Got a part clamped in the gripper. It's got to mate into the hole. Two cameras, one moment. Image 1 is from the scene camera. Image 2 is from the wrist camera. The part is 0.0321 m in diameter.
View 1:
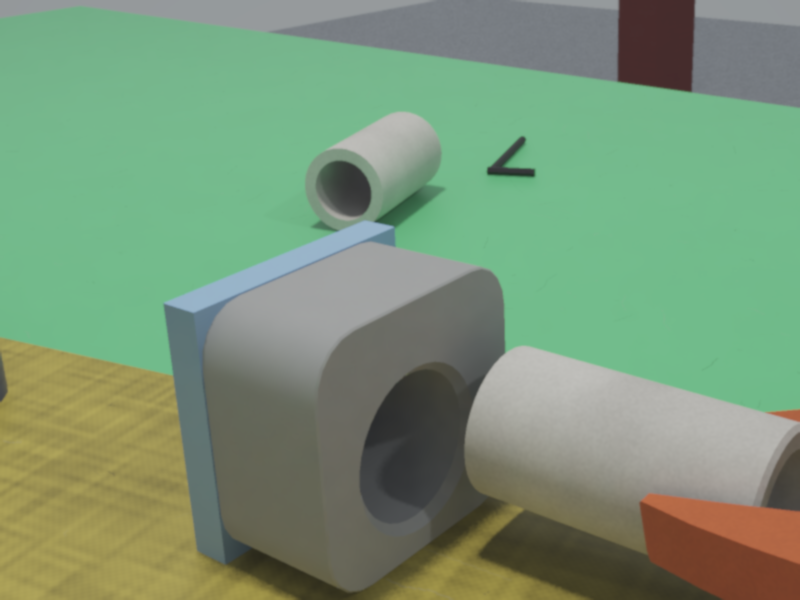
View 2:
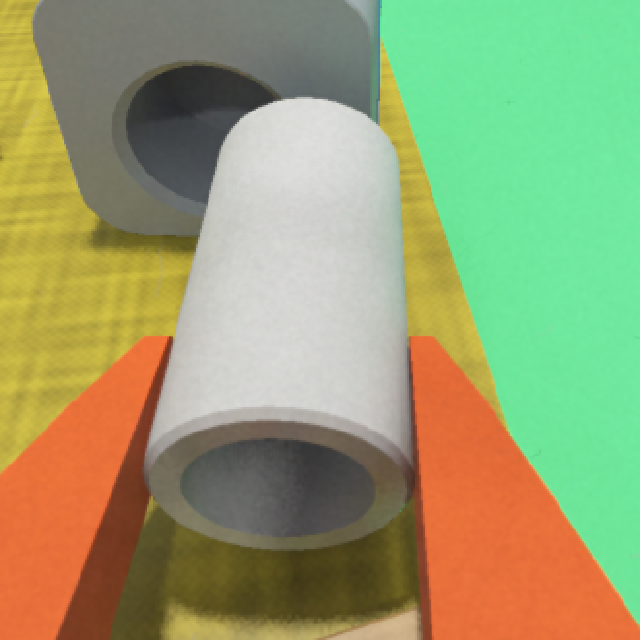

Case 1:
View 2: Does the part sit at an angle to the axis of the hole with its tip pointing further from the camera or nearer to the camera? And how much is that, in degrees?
Nearer, 1°

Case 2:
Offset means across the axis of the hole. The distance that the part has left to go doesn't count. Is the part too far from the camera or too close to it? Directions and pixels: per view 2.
Too close to the camera, by 6.0 mm.

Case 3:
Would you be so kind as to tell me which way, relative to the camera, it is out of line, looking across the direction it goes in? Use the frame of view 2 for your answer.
Toward the camera

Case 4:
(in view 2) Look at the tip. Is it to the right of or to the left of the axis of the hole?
Right

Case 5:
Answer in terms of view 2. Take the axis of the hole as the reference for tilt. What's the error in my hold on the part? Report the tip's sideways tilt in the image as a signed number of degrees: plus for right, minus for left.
-3°

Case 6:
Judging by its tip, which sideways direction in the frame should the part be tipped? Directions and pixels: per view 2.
Right
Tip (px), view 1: (508, 420)
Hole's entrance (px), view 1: (419, 449)
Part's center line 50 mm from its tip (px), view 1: (735, 494)
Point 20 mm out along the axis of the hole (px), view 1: (500, 478)
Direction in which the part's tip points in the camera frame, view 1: [-0.79, -0.22, 0.57]
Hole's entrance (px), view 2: (209, 146)
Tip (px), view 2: (309, 173)
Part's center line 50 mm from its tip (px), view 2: (285, 422)
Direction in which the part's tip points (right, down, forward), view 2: [0.00, -0.64, 0.77]
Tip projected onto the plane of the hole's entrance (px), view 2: (313, 146)
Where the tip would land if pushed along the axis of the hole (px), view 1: (477, 410)

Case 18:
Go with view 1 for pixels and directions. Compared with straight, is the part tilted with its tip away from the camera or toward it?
It's tilted with its tip toward the camera.

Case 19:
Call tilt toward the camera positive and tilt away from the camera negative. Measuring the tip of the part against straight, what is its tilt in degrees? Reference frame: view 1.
+3°
